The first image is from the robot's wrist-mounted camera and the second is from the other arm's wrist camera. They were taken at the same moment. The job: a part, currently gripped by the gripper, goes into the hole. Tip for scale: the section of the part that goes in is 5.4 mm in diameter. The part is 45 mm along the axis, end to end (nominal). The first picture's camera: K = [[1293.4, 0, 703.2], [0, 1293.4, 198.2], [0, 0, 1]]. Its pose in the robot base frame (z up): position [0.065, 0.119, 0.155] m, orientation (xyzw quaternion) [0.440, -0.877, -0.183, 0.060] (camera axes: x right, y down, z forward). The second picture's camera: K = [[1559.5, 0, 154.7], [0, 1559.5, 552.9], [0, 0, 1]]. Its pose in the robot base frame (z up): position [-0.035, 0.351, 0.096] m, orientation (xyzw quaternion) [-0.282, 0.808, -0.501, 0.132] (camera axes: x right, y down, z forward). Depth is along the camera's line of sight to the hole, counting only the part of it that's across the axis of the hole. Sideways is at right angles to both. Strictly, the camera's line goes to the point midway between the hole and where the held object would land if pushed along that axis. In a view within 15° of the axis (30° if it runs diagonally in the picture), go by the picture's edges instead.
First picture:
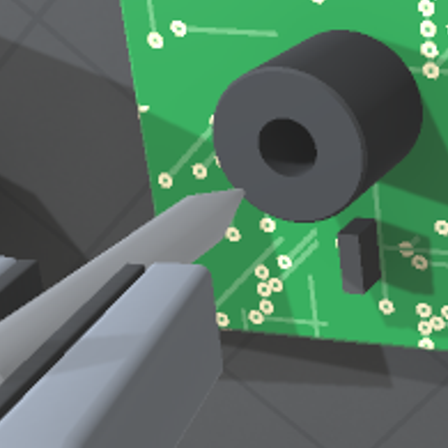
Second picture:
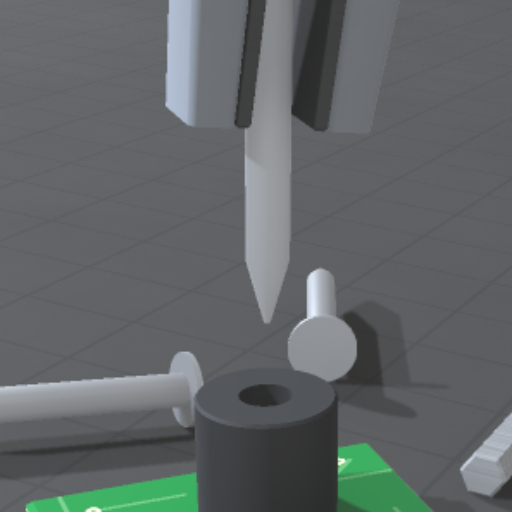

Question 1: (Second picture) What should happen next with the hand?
Shift the part 1.2 mm further from the camera. Then guide it straight in.
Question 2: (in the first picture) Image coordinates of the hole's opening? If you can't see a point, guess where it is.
(287, 147)
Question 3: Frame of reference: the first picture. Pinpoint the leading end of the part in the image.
(241, 191)
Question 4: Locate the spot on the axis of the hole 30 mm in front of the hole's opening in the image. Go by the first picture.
(128, 259)
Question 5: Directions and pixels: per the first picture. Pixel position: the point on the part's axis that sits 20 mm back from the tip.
(133, 269)
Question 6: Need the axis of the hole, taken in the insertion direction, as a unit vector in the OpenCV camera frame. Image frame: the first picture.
[0.18, -0.37, 0.91]
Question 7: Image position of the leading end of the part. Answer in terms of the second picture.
(267, 322)
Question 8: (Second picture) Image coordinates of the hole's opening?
(265, 395)
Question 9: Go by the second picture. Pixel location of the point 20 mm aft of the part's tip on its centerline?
(268, 159)
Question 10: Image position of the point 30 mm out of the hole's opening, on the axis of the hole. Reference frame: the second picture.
(261, 160)
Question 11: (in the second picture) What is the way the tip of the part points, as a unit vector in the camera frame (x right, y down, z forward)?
[0.03, 0.88, 0.47]
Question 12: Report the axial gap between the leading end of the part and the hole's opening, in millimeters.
10.3
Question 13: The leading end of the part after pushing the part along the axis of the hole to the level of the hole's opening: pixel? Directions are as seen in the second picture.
(268, 398)
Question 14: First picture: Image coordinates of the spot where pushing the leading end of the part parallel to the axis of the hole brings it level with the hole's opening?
(288, 158)
